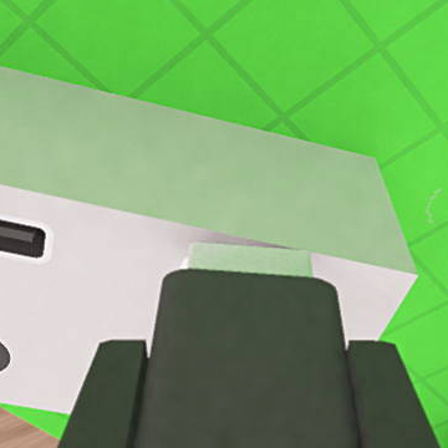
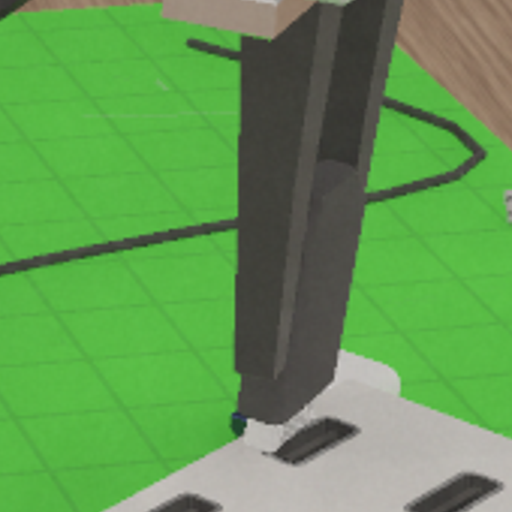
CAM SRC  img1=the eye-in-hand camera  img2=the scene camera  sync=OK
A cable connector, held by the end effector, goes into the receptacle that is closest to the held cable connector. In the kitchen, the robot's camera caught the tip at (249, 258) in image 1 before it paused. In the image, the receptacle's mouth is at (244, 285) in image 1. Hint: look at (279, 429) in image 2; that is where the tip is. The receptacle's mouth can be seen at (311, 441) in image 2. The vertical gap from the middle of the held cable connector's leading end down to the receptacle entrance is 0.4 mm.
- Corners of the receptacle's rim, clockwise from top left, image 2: (263, 452), (327, 417), (358, 429), (295, 465)
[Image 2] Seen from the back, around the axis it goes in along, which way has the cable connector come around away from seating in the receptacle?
Counterclockwise
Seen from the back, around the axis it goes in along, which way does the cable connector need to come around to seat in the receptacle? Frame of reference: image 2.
Clockwise
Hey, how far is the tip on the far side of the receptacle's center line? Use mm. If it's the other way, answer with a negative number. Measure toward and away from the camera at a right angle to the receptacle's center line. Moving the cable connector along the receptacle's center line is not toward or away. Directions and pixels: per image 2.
2
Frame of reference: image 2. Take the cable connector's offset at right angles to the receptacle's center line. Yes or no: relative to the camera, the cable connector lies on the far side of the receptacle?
Yes
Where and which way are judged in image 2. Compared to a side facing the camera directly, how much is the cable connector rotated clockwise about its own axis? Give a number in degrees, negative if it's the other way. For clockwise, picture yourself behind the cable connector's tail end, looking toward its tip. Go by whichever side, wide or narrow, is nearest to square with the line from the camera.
20.5
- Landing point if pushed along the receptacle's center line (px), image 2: (279, 431)
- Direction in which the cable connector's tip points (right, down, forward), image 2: [-0.06, 0.85, 0.52]
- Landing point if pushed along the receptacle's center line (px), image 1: (248, 256)
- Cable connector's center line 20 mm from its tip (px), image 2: (298, 320)
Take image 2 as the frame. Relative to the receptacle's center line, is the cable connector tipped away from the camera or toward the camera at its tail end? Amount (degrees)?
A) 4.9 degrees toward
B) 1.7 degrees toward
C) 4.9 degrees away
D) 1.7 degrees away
B
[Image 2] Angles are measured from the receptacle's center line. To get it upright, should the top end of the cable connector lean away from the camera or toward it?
away
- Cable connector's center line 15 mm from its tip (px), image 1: (248, 351)
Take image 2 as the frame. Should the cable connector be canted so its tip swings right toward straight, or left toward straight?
Right
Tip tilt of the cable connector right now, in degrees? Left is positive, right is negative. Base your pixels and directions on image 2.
+3.2°
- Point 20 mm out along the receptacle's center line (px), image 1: (244, 411)
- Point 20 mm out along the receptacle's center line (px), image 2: (323, 329)
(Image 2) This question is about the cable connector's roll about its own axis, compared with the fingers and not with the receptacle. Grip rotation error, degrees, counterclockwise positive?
-4.7°
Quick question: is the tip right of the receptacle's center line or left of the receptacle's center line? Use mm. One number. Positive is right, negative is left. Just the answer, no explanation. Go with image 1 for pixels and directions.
1
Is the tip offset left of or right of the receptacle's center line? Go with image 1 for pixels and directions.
Right
